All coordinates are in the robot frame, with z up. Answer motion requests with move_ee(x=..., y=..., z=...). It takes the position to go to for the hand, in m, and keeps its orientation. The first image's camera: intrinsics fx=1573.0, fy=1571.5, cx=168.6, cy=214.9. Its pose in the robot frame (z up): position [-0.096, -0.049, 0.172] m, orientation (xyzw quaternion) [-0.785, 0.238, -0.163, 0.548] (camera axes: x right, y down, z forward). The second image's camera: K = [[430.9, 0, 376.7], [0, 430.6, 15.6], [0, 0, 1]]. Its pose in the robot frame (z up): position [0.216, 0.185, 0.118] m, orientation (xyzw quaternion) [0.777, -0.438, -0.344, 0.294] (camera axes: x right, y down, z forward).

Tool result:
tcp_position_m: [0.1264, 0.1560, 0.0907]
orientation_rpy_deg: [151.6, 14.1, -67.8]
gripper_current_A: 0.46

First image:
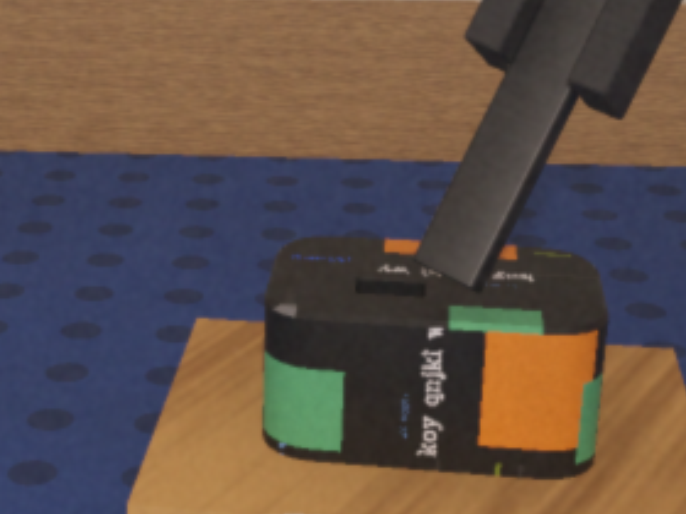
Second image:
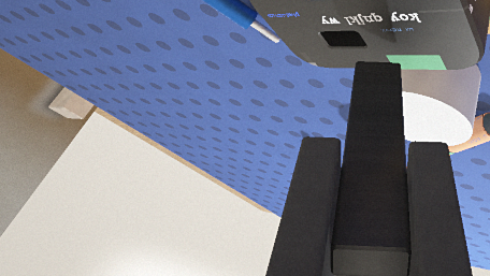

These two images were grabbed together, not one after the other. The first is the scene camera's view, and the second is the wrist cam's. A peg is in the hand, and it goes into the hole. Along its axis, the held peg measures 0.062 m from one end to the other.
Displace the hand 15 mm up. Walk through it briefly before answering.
Now at [0.1264, 0.1560, 0.0907]
Move by [0.0000, 0.0000, 0.0150]
x: 0.1264 + 0.0000 = 0.1264
y: 0.1560 + 0.0000 = 0.1560
z: 0.0907 + 0.0150 = 0.1057
Answer: move_ee(x=0.1264, y=0.1560, z=0.1057)
